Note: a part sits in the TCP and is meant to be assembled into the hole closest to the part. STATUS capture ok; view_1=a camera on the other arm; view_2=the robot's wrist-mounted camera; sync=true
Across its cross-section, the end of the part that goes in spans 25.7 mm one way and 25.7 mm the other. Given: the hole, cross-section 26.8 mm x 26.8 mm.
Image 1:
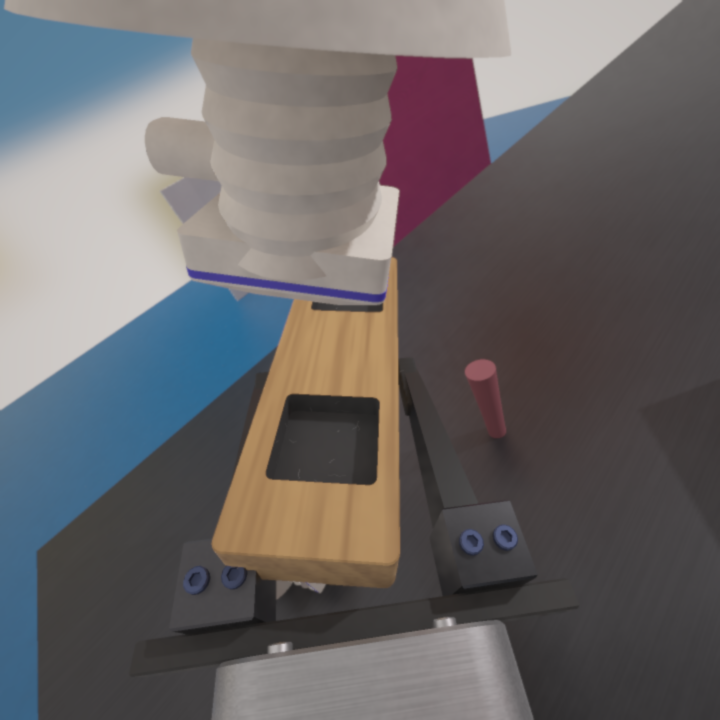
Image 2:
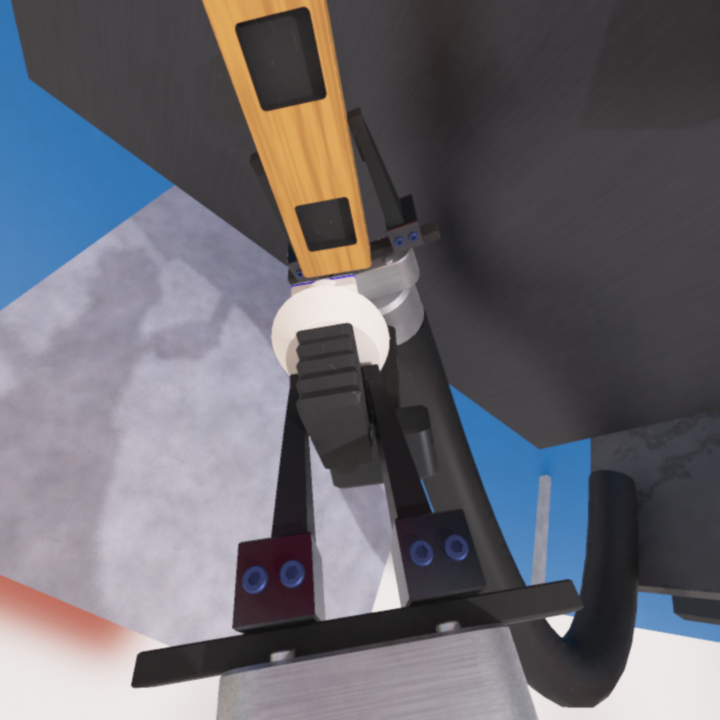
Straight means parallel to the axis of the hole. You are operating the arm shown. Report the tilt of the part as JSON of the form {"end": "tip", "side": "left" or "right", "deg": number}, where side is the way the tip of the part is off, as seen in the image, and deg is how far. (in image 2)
{"end": "tip", "side": "left", "deg": 4}
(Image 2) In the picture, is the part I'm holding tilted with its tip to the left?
Yes
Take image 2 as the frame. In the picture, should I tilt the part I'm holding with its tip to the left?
No
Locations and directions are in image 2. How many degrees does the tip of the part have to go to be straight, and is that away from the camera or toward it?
3°, toward the camera
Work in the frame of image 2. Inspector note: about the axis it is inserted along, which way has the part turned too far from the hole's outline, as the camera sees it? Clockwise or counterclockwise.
clockwise
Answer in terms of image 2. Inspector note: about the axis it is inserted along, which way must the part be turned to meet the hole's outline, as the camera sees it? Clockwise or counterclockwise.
counterclockwise
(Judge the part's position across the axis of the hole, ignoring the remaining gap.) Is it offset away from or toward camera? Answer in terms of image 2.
Away
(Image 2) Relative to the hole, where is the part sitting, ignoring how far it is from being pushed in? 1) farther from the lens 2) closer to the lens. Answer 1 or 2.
1
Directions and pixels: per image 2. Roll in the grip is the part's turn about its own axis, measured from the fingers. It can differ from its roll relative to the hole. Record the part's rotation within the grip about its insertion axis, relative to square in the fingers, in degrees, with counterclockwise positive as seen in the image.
+6°
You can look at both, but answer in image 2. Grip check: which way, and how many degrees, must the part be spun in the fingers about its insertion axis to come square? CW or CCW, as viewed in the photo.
CW 6°
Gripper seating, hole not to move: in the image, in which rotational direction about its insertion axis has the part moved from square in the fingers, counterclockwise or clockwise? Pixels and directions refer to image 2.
Counterclockwise
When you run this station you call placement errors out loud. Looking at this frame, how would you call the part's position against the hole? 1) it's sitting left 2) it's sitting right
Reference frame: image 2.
2
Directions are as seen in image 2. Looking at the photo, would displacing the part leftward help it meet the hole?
Yes
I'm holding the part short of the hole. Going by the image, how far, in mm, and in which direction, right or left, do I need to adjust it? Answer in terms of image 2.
1 mm, left
